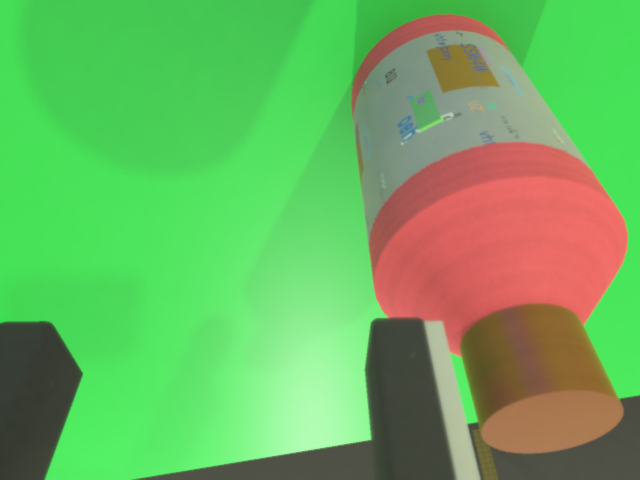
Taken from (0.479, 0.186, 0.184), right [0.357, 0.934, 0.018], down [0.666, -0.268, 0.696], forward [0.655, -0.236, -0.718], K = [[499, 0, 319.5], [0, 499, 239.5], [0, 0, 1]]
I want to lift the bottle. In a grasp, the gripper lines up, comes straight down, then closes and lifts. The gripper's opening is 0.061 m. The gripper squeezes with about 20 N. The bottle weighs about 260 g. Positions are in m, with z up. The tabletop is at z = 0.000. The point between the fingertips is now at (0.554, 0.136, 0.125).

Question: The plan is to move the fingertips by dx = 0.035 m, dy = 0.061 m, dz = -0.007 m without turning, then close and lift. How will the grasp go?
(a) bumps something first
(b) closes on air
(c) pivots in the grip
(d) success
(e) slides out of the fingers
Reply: d

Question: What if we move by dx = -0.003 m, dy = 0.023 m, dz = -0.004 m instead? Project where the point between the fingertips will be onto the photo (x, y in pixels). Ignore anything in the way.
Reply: (316, 296)
